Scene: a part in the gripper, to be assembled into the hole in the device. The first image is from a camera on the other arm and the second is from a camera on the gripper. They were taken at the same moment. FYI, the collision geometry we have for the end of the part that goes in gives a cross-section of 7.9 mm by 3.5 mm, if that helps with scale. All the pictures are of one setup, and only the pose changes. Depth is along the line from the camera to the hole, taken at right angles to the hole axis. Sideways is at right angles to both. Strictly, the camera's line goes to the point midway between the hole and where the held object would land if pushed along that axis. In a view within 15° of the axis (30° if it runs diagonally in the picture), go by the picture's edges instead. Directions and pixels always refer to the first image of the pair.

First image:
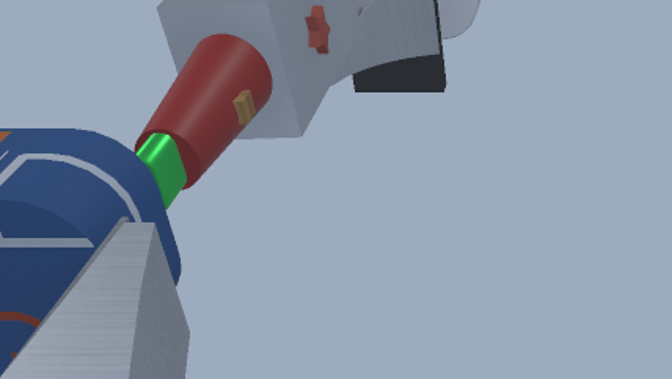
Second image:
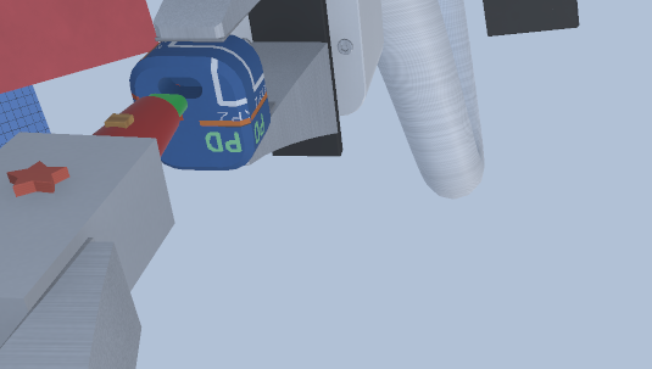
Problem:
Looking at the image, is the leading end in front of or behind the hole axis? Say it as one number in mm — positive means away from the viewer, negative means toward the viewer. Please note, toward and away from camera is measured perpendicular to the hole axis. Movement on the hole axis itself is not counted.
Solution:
0
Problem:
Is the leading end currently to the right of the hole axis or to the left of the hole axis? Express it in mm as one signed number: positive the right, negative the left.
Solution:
0
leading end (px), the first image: [146, 188]
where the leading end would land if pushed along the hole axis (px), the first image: [123, 219]

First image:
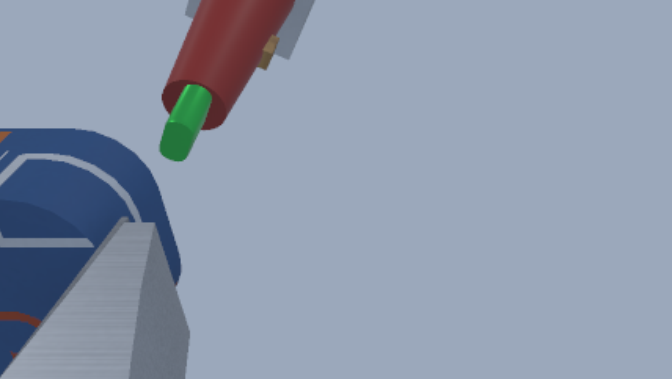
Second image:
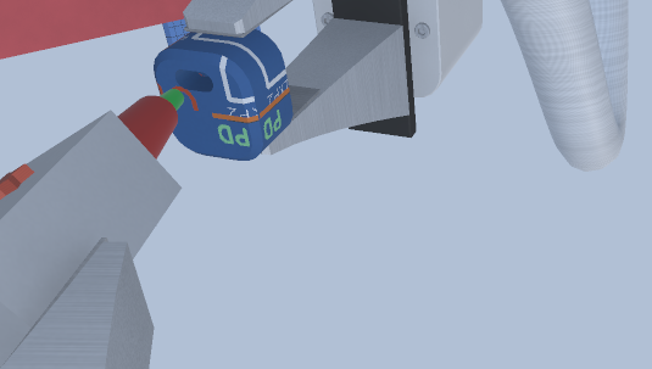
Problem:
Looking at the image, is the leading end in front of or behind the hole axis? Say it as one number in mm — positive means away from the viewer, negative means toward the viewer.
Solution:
-3
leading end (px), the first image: [175, 142]
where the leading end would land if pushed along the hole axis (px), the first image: [133, 197]

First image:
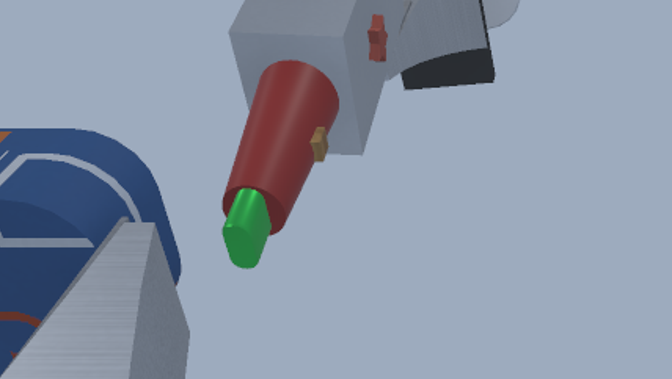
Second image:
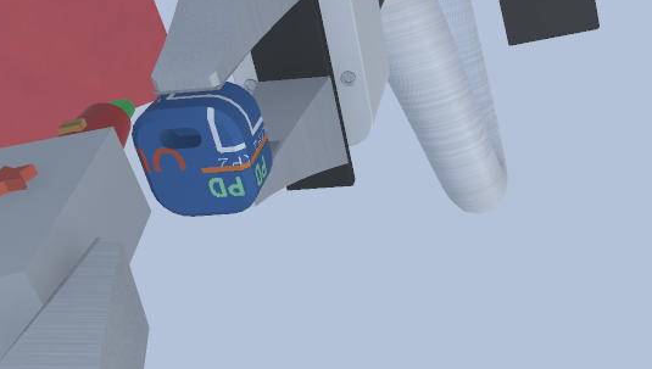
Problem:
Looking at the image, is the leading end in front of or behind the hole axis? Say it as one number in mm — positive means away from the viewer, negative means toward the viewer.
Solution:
0
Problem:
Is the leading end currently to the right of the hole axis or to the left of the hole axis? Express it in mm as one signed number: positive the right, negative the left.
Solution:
13
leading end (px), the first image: [239, 247]
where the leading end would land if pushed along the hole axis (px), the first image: [224, 275]

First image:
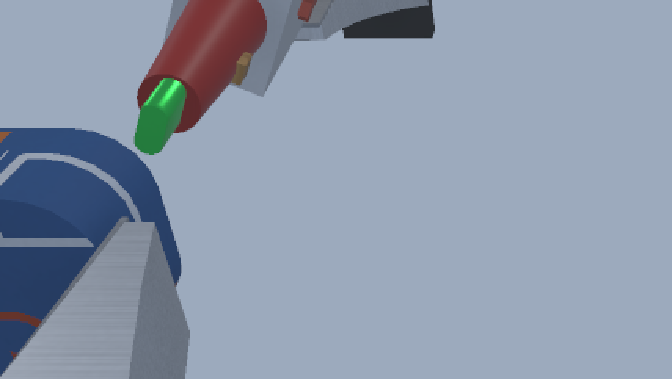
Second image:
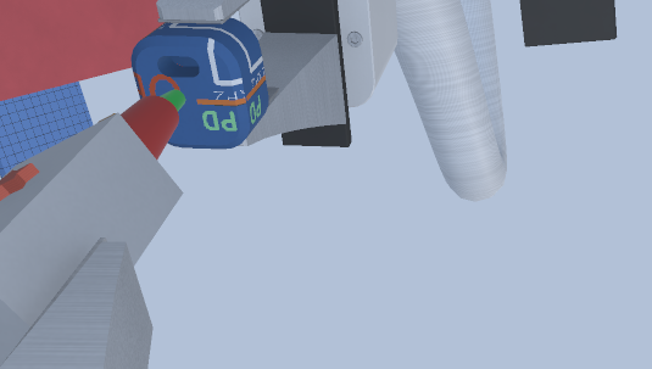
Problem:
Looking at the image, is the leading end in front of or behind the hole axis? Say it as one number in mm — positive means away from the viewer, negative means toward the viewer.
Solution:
-1
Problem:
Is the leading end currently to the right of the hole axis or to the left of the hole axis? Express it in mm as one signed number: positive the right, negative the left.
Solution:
-4
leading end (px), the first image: [150, 130]
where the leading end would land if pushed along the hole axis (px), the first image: [99, 192]
